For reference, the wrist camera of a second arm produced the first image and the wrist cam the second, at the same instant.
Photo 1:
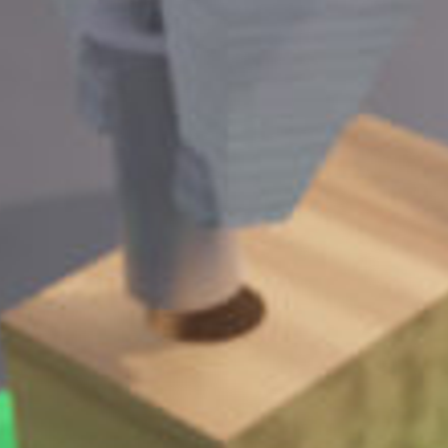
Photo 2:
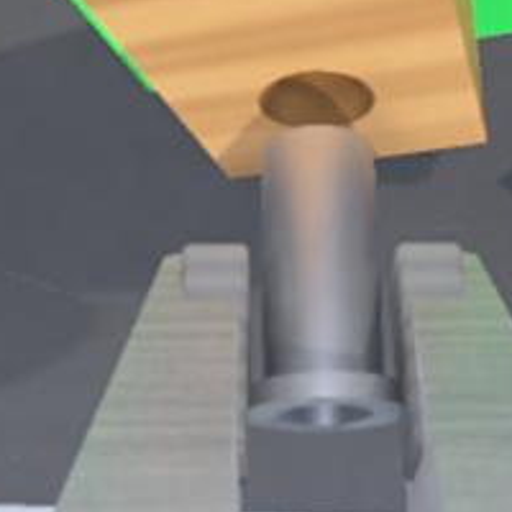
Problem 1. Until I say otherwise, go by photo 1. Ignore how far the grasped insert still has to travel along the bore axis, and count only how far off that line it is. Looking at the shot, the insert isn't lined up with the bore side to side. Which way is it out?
Left
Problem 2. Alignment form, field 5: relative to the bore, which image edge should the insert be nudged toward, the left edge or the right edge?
Right edge
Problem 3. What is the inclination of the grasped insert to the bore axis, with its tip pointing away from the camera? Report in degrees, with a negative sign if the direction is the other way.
0
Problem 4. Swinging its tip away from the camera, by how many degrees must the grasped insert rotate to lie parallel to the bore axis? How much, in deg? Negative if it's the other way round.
0
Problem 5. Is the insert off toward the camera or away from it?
toward
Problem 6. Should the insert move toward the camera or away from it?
away
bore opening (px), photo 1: [206, 310]
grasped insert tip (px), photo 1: [182, 278]
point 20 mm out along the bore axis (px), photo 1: [196, 110]
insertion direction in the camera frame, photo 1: [0.02, 0.78, 0.62]
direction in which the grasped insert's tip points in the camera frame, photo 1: [0.02, 0.78, 0.62]
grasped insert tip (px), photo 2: [317, 151]
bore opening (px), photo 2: [316, 101]
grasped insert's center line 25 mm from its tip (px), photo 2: [324, 414]
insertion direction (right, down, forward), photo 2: [-0.03, -0.92, 0.38]
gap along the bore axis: 4.2 mm
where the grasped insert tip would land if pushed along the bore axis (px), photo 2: [316, 113]
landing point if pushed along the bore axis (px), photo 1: [185, 317]
